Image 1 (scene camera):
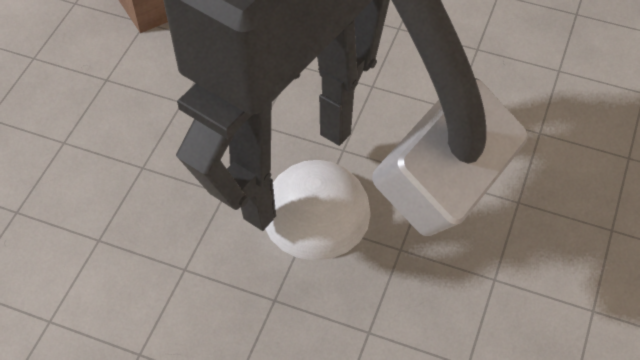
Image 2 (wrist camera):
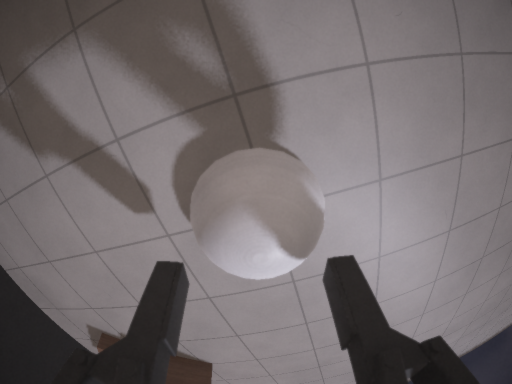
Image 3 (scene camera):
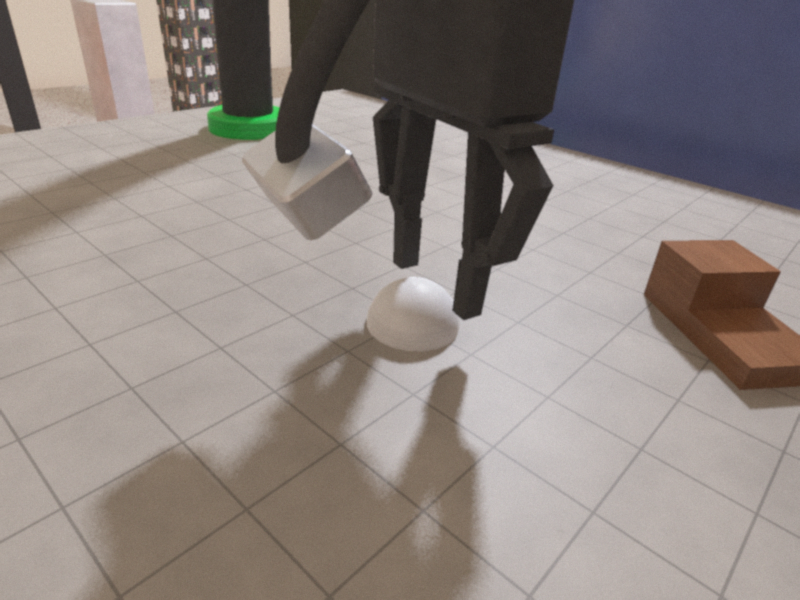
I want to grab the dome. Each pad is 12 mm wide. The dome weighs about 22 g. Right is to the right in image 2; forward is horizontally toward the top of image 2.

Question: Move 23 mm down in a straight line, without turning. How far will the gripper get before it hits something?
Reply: About 13 mm
